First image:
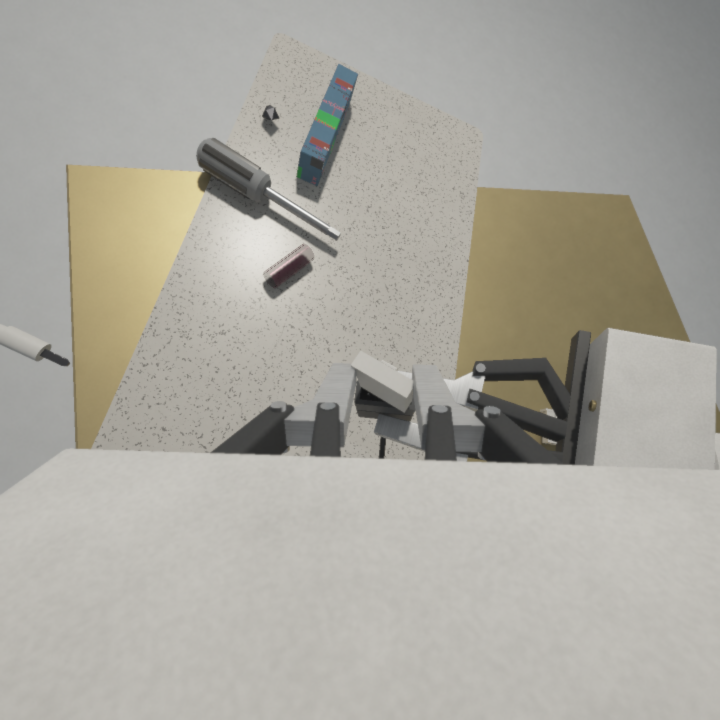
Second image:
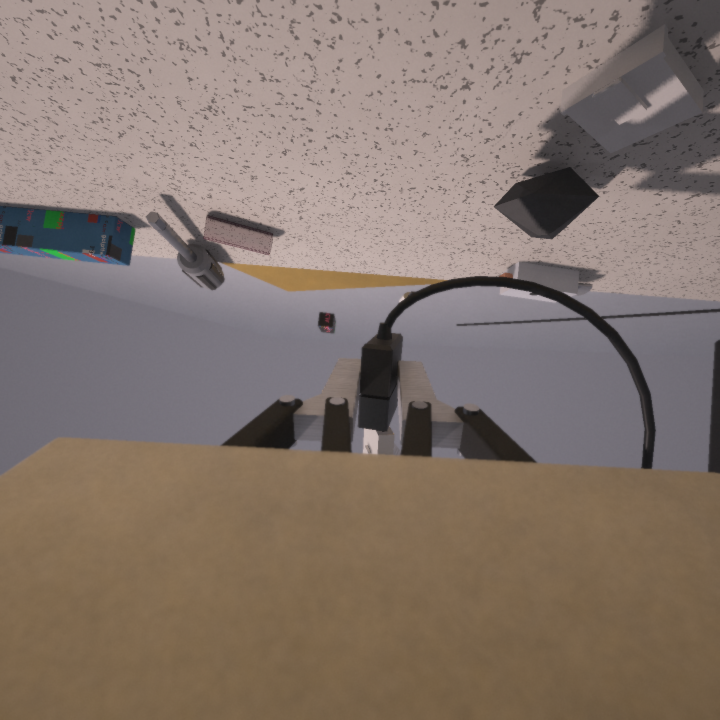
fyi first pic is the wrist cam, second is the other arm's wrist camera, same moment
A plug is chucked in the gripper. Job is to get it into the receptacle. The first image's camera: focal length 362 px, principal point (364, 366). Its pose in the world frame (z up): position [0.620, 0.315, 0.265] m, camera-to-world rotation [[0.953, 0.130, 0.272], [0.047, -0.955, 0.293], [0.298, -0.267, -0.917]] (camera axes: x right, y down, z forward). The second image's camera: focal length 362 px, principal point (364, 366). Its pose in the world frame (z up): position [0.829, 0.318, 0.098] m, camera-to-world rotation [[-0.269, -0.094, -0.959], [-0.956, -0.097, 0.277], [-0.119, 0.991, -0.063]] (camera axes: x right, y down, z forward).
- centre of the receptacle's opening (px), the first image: (386, 394)
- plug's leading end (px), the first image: (385, 393)
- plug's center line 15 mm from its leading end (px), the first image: (384, 384)
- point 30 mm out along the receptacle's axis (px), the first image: (387, 375)
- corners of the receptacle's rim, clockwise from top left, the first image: (361, 384), (412, 389), (411, 404), (359, 399)
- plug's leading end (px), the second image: (378, 420)
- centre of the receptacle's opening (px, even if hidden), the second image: (379, 415)
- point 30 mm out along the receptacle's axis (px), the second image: (374, 477)
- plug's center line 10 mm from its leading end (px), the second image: (377, 441)
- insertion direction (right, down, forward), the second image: [0.05, -0.96, -0.27]
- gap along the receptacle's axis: 2.5 mm
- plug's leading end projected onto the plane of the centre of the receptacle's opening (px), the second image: (379, 415)
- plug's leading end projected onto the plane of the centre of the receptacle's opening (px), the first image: (385, 394)
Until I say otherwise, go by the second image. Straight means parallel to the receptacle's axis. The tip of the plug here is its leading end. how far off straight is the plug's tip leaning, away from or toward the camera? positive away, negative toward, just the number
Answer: -3°
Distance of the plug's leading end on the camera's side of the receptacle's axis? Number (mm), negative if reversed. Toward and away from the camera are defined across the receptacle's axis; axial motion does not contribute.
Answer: -0.1
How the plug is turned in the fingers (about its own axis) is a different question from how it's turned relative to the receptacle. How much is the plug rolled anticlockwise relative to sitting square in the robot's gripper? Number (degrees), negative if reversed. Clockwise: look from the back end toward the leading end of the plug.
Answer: -31
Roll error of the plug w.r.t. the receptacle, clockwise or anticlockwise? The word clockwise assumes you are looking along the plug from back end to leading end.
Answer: clockwise
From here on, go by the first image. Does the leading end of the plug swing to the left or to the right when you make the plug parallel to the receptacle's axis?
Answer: left
